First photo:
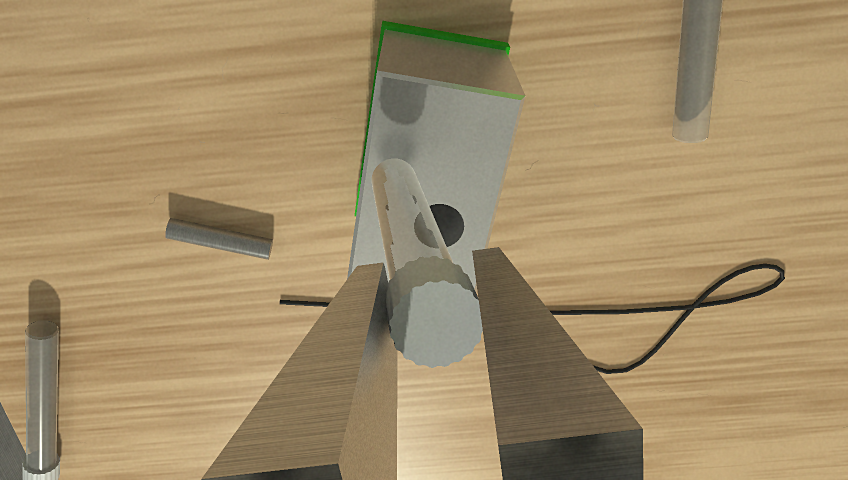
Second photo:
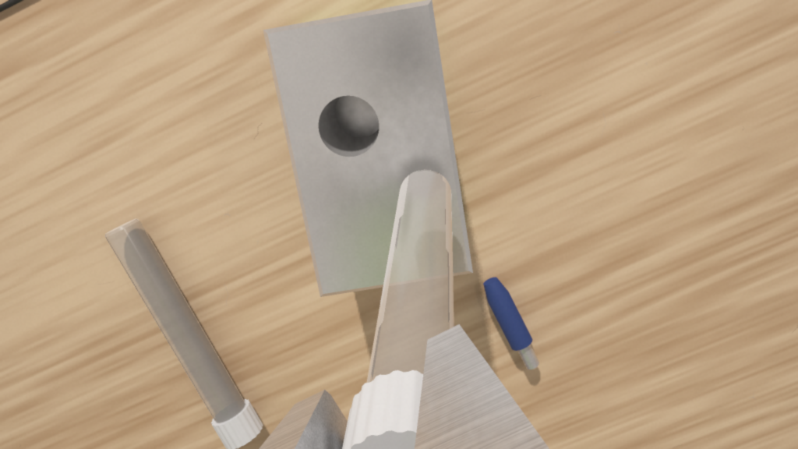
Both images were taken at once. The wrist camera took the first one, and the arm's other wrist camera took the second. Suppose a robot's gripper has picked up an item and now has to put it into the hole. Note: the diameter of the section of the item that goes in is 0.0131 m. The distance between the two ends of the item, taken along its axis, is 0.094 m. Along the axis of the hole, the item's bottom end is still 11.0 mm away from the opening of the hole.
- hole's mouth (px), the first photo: (439, 226)
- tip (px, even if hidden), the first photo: (393, 179)
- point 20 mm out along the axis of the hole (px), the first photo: (440, 257)
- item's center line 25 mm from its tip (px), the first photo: (401, 204)
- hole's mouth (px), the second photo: (348, 126)
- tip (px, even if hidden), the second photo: (425, 192)
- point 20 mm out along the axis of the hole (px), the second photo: (341, 135)
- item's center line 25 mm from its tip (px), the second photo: (422, 235)
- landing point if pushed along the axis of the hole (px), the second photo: (424, 184)
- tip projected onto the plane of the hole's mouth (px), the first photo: (394, 164)
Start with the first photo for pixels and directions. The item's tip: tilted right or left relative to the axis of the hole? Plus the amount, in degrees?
6 degrees left
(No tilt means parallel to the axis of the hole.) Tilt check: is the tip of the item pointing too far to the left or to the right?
left
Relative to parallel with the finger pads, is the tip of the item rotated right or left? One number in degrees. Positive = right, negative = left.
-8
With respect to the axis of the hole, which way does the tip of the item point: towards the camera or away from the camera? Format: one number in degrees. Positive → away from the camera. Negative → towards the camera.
9
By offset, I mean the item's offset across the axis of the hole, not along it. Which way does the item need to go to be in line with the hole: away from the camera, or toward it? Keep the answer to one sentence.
It needs to go away from the camera.
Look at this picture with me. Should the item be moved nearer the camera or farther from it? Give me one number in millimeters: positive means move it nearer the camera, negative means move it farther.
-21 mm
